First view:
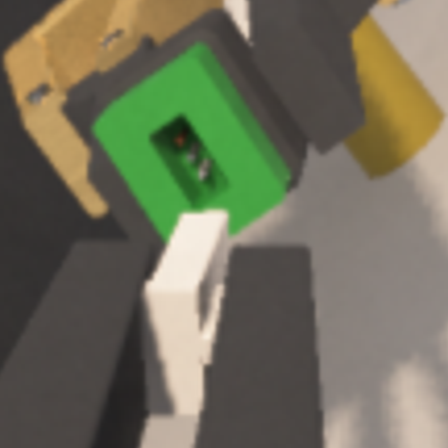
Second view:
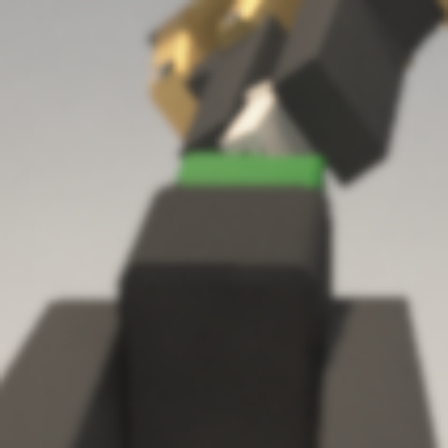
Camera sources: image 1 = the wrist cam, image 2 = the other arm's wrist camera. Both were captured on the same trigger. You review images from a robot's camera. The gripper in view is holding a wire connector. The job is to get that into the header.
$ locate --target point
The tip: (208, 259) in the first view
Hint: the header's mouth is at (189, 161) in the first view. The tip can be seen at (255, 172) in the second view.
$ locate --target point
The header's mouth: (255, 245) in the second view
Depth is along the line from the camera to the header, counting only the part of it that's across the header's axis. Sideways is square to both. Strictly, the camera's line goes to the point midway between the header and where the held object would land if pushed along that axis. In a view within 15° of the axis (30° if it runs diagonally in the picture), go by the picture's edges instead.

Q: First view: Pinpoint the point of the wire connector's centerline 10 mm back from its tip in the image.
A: (189, 309)
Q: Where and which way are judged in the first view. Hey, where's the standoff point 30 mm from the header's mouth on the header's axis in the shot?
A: (146, 249)
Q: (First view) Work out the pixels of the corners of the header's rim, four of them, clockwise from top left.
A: (146, 137), (183, 111), (232, 186), (195, 212)
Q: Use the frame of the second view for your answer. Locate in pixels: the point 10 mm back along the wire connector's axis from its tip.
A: (274, 142)
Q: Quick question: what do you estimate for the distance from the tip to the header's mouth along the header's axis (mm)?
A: 26.9
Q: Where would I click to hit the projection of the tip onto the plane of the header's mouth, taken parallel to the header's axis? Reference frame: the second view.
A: (221, 289)
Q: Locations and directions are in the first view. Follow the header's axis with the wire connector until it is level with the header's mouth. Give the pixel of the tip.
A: (237, 179)
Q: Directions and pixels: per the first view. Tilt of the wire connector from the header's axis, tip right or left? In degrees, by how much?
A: 0°
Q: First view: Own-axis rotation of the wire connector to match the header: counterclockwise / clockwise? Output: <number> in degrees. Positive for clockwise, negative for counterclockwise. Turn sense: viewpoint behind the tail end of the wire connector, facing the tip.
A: -31
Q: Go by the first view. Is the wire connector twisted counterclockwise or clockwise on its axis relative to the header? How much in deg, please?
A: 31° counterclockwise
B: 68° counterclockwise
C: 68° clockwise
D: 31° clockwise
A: D
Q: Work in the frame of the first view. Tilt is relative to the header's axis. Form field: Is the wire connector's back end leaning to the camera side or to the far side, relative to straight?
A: The back end leans 8° to the far side.
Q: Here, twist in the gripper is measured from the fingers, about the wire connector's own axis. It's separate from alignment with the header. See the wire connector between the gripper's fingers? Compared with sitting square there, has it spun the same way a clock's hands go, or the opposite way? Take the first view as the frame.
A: It has spun the opposite way to a clock's hands, by 6°.
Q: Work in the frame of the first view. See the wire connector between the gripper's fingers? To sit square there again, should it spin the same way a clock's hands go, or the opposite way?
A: It should spin the same way as a clock's hands, by 6°.
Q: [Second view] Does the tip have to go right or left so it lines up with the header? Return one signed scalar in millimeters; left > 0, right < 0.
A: -2.3
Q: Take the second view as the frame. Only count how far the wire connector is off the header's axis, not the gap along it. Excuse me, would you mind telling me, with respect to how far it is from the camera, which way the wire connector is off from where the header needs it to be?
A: Too far from the camera
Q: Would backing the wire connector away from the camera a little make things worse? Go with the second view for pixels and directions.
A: Yes
